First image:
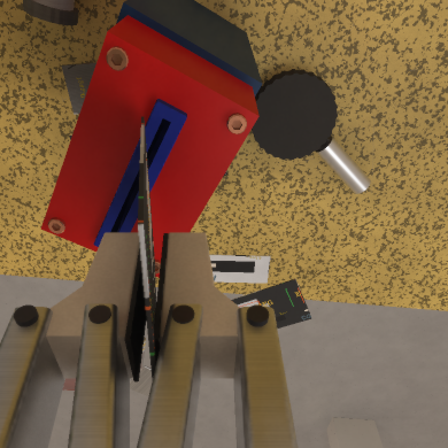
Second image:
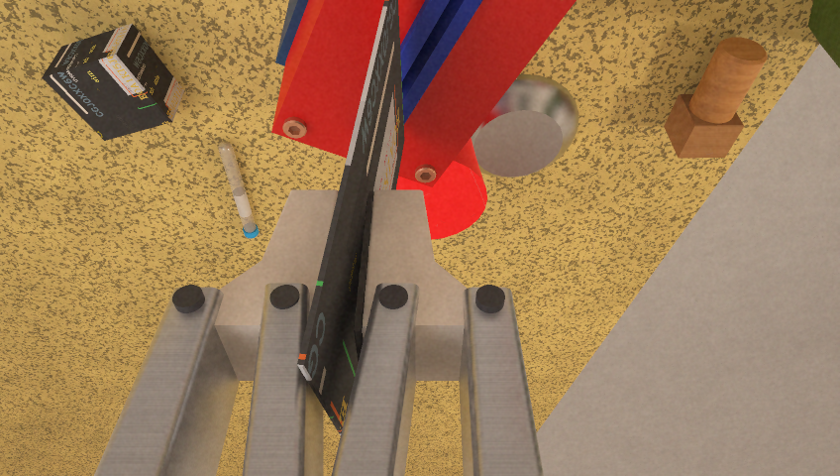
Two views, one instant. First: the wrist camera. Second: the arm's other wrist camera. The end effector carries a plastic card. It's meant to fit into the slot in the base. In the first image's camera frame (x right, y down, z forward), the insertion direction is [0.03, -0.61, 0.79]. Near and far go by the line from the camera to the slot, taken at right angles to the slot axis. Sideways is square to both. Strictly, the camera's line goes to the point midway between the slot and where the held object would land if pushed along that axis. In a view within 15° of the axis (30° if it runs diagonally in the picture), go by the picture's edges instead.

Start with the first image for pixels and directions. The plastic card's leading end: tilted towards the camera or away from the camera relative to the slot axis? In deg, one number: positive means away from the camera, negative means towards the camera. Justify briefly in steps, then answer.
If it were straight, the plastic card would be seen about 29° from end-on
It's seen about 20° from end-on
Its tail end leans 29 - 20 = 9° towards the camera, so its leading end points away from the camera
Answer: 9
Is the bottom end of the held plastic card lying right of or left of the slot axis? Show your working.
Leading end at (148,194), slot at (135,188)
Gap along the axis ≈ 3.4 mm
Pushed straight in, it lands at (149,189)
Its miss has a component of 14.4 px right
Scale that way ≈ 2.77 px/mm
Offset = 14.4 / 2.77 = 5.2 mm
Answer: right
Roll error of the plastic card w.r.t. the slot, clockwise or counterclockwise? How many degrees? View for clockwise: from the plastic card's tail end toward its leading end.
counterclockwise, 28°
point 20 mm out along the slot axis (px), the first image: (125,215)
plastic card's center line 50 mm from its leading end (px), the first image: (150,261)
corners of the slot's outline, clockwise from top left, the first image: (162,118), (171,122), (112,245), (105,242)
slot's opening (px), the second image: (420,61)
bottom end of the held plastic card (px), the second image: (399,67)
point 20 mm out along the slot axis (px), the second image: (422,112)
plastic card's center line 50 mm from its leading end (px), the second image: (365,237)
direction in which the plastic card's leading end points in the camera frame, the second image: [0.12, -0.85, 0.51]
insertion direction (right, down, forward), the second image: [-0.03, -0.79, 0.62]
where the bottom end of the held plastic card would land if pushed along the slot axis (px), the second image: (399,59)
